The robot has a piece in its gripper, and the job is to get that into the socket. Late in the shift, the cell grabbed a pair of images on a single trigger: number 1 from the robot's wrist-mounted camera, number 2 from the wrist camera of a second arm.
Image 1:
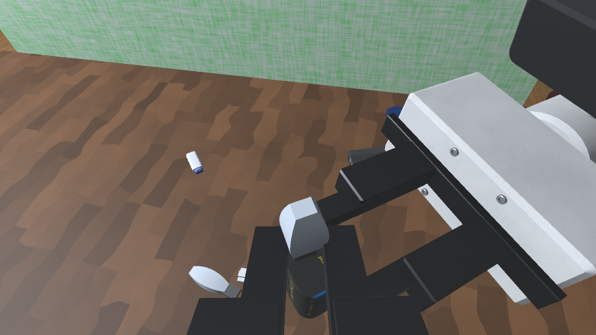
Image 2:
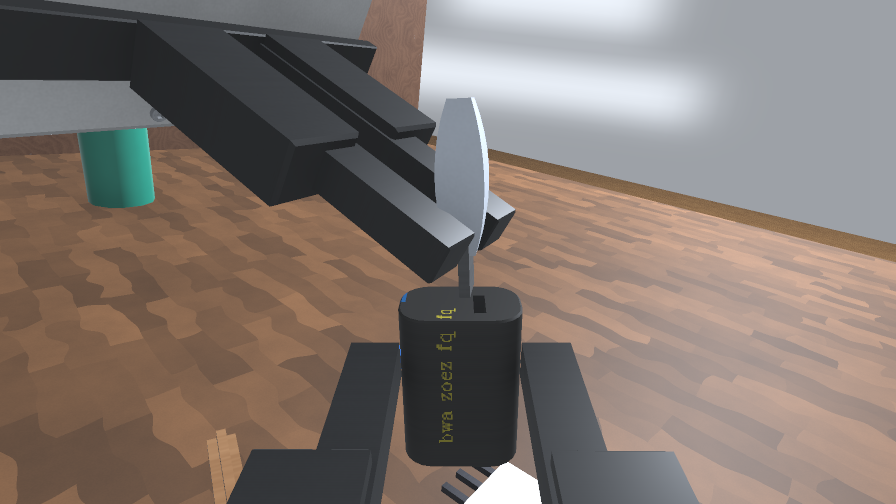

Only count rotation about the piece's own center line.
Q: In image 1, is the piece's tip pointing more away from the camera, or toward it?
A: away
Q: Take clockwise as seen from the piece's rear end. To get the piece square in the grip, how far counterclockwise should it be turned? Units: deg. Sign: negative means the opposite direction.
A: -20
